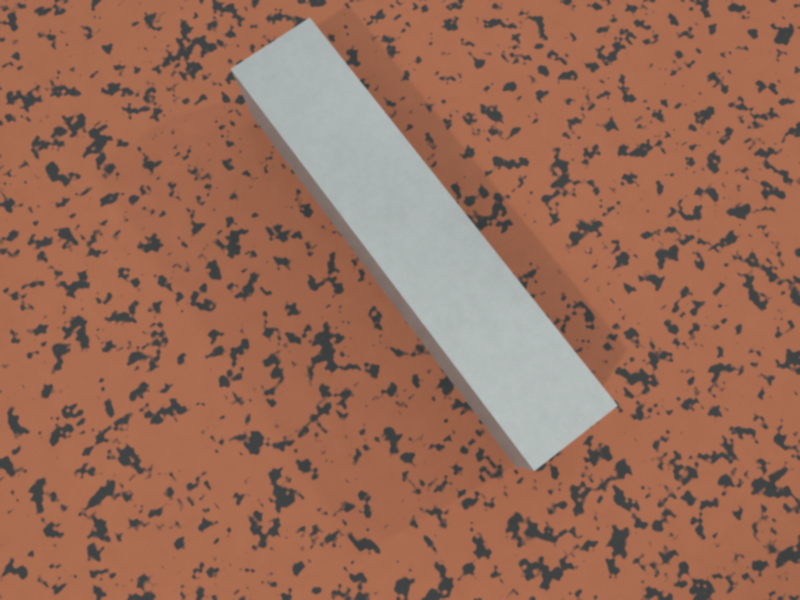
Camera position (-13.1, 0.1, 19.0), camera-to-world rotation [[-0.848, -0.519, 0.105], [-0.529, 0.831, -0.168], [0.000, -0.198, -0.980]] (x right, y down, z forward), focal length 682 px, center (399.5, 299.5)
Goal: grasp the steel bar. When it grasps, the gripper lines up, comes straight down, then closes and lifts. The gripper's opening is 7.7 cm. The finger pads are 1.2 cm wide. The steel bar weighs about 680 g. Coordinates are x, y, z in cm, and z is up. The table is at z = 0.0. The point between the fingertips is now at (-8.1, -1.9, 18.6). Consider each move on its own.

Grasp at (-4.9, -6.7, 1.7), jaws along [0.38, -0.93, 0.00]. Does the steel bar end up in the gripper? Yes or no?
No

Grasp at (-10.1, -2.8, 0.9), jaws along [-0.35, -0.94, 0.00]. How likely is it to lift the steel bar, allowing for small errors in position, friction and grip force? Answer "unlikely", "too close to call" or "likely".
likely

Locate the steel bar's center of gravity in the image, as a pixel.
(413, 244)

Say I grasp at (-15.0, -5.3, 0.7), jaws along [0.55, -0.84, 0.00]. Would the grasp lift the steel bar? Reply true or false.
false

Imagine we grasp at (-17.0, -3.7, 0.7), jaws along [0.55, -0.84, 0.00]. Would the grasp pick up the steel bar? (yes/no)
no

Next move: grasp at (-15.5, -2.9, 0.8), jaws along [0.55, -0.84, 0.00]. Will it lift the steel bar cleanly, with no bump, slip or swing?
No

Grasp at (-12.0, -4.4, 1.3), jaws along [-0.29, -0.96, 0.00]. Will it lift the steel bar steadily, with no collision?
Yes

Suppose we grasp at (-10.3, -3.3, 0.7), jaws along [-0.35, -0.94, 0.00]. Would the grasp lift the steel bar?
Yes.
